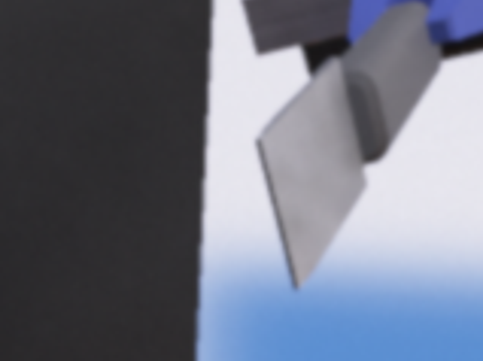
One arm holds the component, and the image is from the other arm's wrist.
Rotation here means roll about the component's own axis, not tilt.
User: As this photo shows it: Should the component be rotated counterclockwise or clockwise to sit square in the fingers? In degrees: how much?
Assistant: Counterclockwise, 2°

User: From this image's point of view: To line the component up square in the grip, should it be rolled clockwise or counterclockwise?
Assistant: Counterclockwise
